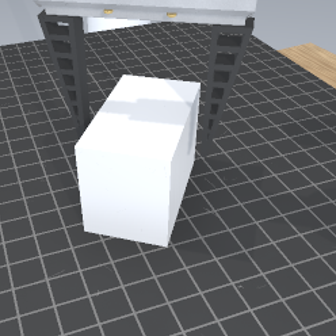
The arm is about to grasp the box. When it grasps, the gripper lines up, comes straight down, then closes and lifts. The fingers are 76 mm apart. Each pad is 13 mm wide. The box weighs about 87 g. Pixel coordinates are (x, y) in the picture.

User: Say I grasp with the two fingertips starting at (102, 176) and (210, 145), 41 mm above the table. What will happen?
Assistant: A finger hits the box on the way in.
